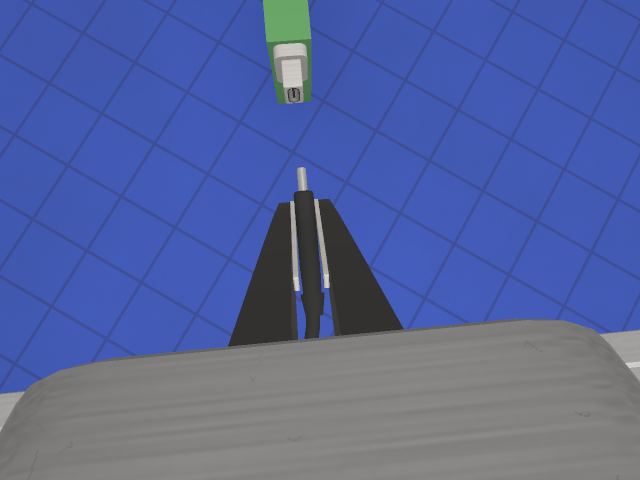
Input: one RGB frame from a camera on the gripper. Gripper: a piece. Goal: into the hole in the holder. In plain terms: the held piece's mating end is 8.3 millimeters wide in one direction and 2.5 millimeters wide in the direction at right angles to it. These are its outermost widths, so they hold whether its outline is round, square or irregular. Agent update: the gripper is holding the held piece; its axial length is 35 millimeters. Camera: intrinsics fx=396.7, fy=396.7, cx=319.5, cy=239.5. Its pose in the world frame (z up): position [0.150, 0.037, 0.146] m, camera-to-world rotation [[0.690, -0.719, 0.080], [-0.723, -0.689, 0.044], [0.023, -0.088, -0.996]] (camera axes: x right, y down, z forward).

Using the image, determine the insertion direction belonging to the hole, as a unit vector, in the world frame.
[0.66, 0.75, 0.00]
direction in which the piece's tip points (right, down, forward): [-0.09, -0.99, 0.09]

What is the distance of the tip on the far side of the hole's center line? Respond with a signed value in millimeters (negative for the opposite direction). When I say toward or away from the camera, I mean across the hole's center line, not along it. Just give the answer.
-3.6

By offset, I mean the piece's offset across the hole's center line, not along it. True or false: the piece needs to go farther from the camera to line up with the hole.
True

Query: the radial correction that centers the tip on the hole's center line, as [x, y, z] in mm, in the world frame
[-0.1, 0.1, -3.6]
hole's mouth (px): [293, 95]
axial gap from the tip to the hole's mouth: 24.2 mm

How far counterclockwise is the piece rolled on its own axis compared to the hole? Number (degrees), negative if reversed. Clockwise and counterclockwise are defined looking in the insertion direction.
0
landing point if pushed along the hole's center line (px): [294, 89]

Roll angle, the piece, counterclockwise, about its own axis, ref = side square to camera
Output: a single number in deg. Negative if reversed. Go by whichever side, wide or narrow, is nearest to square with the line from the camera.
0
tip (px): [301, 170]
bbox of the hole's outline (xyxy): [288, 88, 299, 101]

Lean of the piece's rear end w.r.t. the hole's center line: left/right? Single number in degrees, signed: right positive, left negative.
0
